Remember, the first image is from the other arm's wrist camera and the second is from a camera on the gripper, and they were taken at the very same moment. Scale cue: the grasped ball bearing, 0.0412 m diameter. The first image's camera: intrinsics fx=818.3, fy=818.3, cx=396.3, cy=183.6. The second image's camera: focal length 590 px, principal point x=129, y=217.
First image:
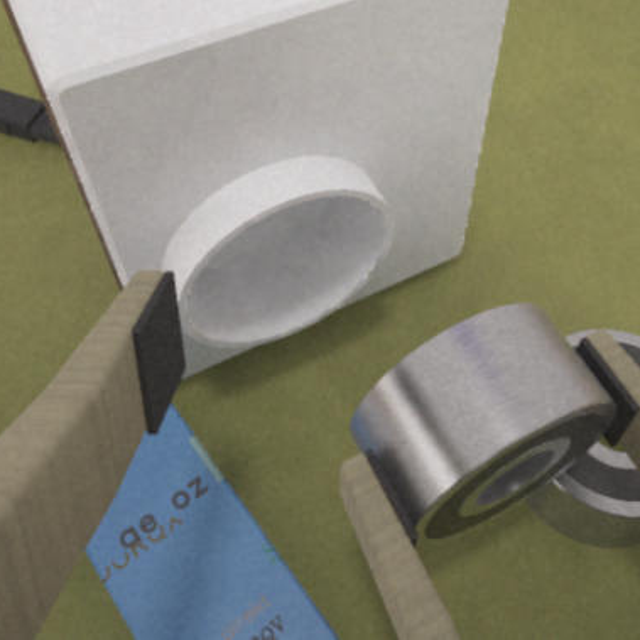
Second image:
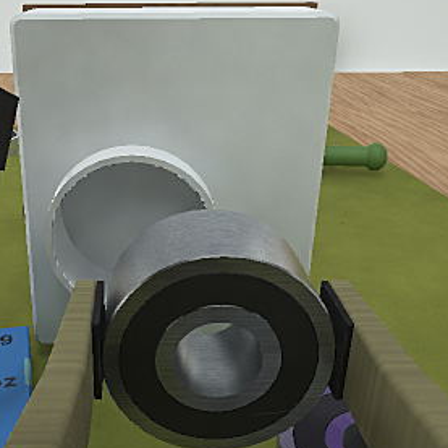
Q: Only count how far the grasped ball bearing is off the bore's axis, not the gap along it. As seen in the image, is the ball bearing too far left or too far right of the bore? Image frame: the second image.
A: Too far right
